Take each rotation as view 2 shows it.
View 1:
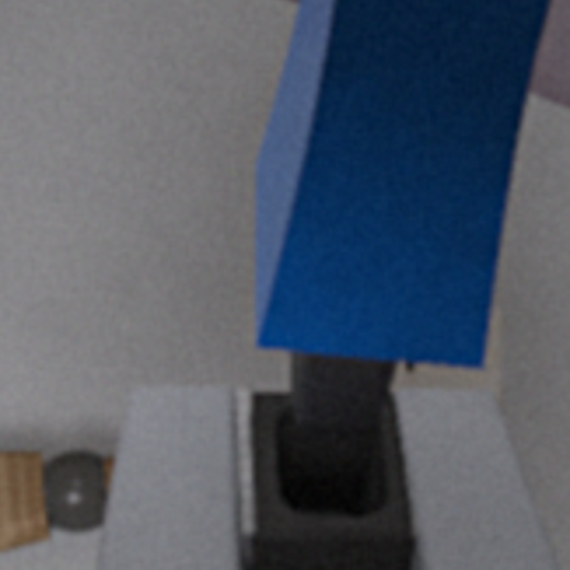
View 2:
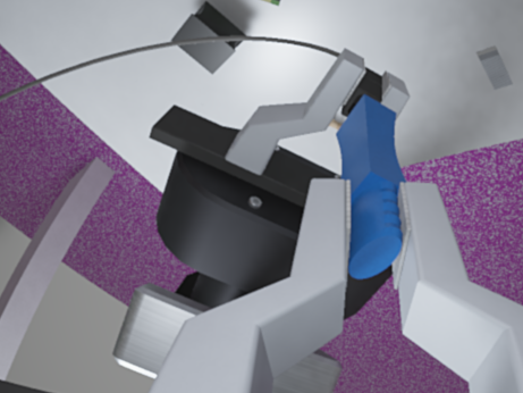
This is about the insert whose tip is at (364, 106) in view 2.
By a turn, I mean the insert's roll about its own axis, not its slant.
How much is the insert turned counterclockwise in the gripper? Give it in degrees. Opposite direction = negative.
-30
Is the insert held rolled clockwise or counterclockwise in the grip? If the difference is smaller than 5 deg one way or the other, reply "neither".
clockwise
